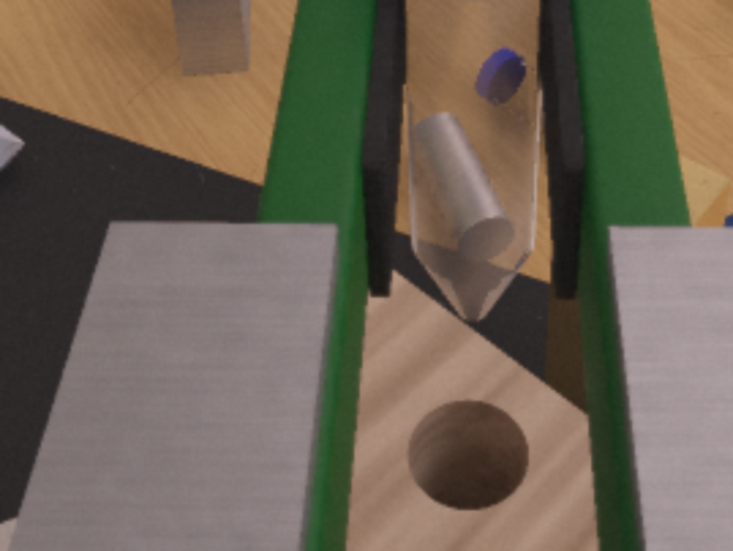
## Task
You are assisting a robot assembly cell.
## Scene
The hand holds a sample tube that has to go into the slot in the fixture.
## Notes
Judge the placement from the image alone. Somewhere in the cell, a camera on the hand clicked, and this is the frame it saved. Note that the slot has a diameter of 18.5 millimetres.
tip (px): (472, 308)
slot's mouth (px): (468, 453)
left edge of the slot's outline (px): (407, 452)
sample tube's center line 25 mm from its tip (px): (472, 176)
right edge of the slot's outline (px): (529, 454)
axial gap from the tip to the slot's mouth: 34.1 mm
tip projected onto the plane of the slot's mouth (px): (471, 458)
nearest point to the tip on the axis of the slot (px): (468, 303)
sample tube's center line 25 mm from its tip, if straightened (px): (473, 177)

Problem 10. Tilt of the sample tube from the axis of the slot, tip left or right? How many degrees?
0°

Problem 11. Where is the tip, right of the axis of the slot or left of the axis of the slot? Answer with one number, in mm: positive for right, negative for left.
0.5
